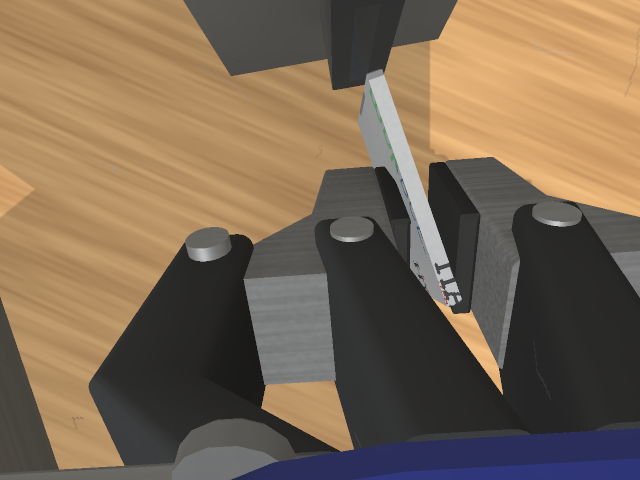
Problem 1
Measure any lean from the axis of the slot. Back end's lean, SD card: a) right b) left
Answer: a
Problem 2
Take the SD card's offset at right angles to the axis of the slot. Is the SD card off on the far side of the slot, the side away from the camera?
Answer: Yes
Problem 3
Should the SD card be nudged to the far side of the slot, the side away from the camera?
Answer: No
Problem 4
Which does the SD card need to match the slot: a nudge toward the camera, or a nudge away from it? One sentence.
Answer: It needs a nudge toward the camera.
